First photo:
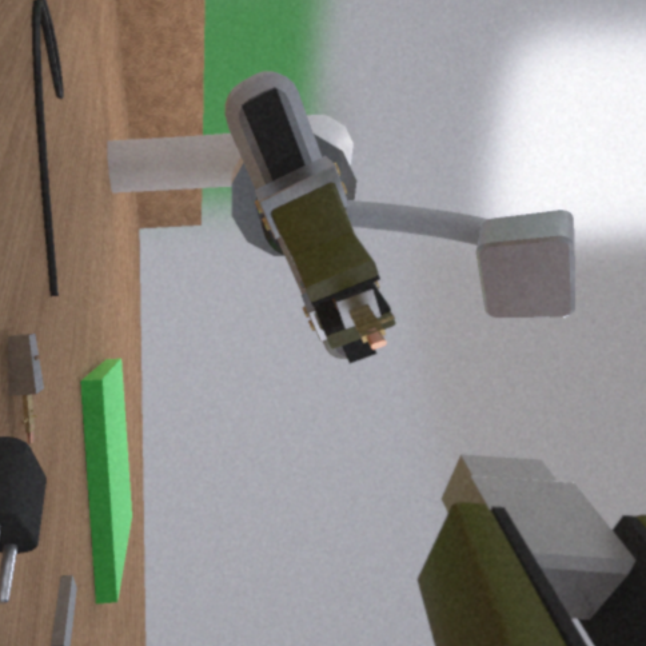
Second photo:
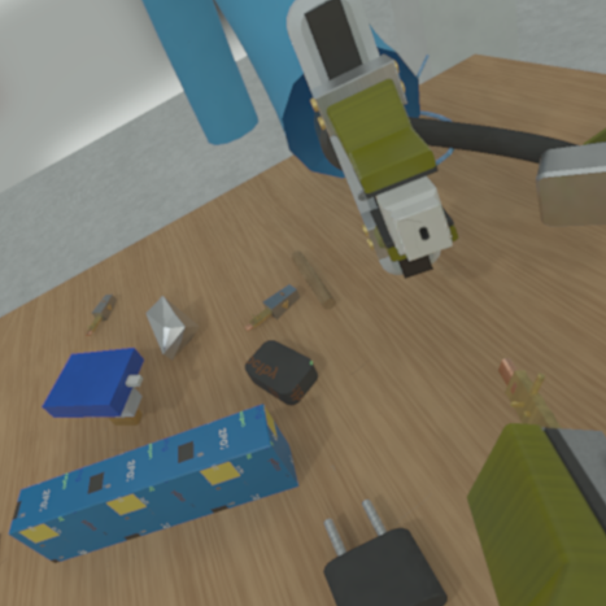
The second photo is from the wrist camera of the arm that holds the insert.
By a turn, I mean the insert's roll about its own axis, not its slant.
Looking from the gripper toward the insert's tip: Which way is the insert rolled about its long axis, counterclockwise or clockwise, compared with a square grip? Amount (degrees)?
counterclockwise, 2°

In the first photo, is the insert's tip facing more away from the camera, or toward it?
toward
